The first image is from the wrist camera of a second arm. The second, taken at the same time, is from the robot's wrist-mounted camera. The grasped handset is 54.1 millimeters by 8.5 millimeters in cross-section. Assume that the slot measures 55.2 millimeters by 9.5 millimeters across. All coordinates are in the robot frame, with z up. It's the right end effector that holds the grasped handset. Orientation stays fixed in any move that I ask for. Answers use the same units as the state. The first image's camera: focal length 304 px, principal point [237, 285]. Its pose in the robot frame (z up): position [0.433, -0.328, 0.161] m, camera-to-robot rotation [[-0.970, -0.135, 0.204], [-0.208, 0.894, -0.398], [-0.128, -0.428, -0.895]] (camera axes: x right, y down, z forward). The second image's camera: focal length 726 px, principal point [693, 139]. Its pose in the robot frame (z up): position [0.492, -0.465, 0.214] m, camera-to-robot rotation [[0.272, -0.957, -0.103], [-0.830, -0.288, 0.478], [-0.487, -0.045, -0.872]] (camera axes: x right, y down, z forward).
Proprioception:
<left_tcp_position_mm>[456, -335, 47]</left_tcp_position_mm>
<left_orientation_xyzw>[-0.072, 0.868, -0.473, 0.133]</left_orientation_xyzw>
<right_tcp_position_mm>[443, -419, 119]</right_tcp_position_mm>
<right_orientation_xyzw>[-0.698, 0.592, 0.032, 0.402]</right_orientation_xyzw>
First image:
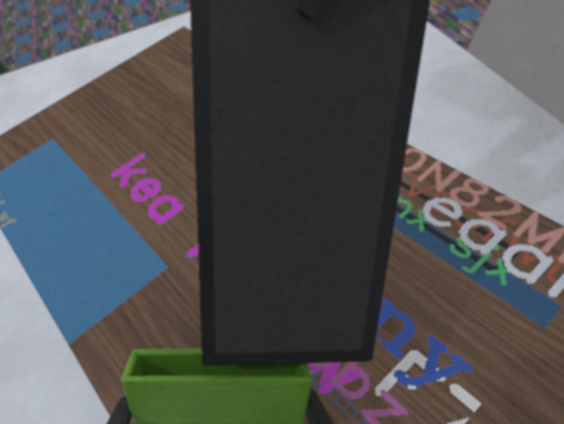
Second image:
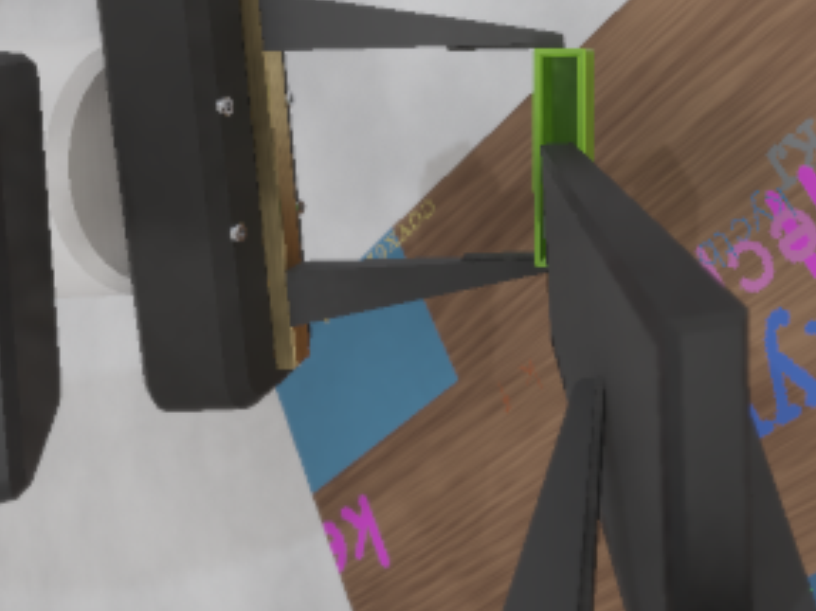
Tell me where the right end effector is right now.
[443, -419, 119]

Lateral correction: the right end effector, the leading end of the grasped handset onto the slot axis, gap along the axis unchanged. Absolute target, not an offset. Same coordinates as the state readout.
[464, -414, 122]
